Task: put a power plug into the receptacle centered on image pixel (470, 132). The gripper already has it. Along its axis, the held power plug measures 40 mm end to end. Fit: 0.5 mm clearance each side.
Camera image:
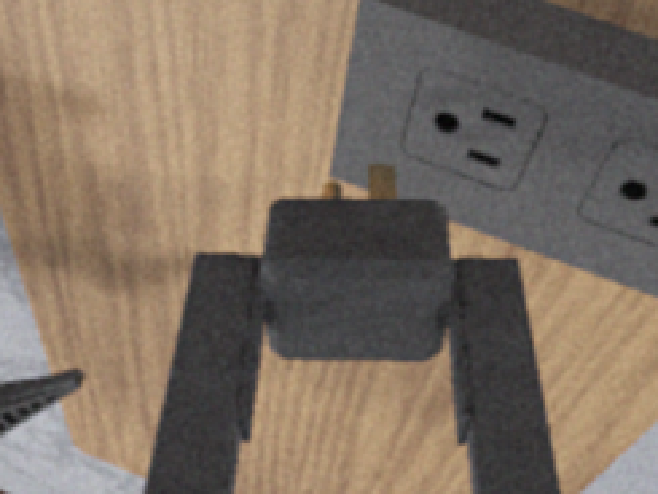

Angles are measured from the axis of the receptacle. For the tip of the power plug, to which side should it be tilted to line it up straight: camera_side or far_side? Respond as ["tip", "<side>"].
["tip", "camera_side"]
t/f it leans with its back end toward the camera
true
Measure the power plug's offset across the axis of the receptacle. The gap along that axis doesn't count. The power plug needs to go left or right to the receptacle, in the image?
Right
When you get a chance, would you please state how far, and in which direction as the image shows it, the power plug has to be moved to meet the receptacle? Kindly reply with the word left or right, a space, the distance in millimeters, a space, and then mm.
right 18.2 mm
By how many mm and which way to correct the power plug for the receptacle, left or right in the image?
18.2 mm right
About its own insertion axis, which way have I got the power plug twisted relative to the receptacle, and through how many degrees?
Counterclockwise, through 9 degrees.
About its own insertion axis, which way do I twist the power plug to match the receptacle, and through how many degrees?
Clockwise, through 9 degrees.
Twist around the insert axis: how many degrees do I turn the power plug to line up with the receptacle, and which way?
9°, clockwise
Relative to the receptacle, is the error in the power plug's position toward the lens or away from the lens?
Away from the lens
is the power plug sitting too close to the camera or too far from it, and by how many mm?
too far from the camera, 10.9 mm
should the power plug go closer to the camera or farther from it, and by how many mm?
closer to the camera, 10.9 mm
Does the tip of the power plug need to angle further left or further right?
Further right
